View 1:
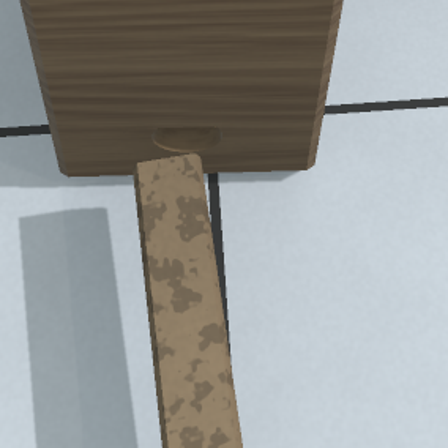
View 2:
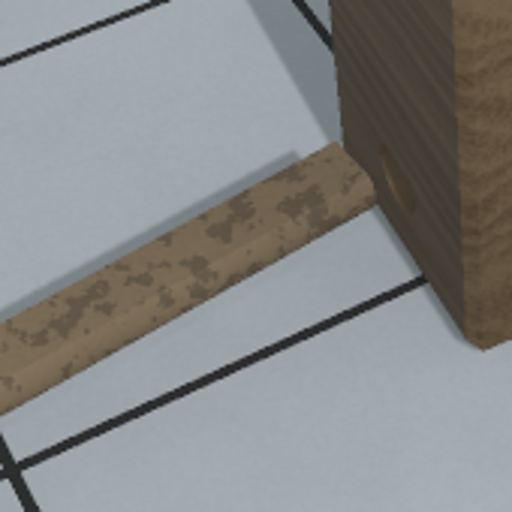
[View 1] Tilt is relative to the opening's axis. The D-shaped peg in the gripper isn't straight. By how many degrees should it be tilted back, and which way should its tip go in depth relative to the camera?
2°, tip away from the camera

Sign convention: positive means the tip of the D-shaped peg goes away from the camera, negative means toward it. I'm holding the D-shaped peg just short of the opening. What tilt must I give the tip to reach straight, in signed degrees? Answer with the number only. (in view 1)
2

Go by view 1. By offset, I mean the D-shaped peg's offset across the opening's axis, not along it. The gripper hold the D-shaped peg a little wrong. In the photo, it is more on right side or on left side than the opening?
Left side

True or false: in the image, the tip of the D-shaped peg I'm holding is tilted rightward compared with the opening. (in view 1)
False

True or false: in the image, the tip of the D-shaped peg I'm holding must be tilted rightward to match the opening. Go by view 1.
True
